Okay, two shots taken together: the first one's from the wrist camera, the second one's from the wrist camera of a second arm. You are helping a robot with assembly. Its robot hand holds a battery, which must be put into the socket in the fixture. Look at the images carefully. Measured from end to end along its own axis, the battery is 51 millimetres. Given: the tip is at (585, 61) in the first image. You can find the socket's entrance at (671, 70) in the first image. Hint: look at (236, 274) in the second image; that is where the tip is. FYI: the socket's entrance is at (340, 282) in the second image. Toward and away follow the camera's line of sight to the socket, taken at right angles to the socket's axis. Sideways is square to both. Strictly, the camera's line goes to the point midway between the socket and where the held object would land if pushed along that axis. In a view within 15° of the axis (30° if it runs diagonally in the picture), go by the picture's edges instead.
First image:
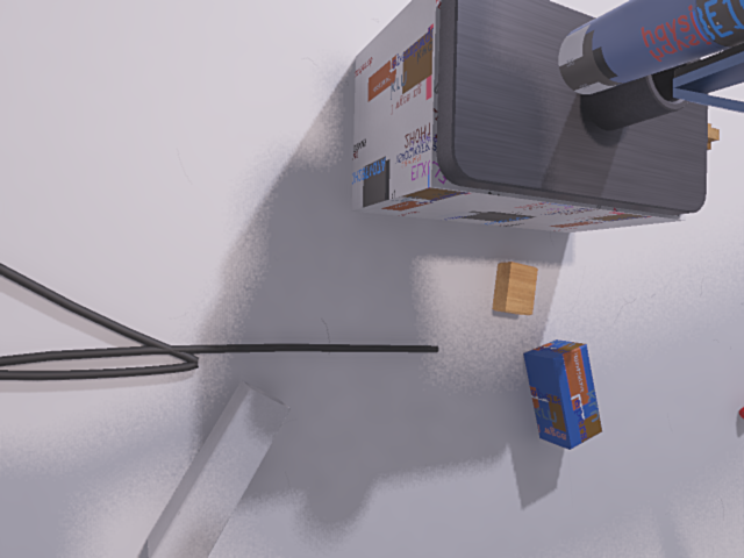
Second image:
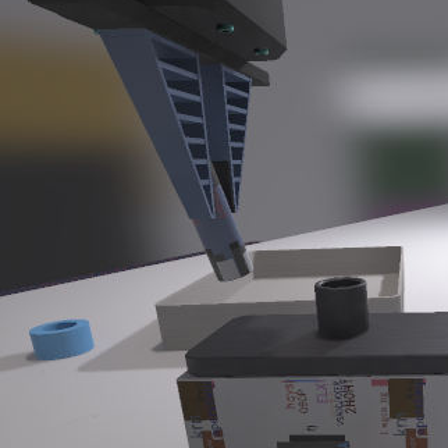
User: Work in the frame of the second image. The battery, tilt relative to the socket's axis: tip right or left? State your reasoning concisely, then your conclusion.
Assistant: Tip at (236, 274)
20 mm back along its center line: (216, 227)
If it were straight, that would be at (229, 224)
The difference has a component of 12.5 px left
At about 2.78 px/mm, that's 12.5 / 2.78 = 4.5 mm
Its back end leans asin(4.5 / 20) = 13° that way, so its tip points right
=> Right
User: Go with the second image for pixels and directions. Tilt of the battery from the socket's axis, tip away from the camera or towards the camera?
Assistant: Away
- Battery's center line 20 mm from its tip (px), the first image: (658, 30)
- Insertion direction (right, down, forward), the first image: [-0.44, 0.00, 0.90]
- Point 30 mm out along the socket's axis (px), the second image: (334, 209)
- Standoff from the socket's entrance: 6.0 mm
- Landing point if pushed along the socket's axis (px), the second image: (238, 289)
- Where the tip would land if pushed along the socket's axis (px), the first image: (564, 71)
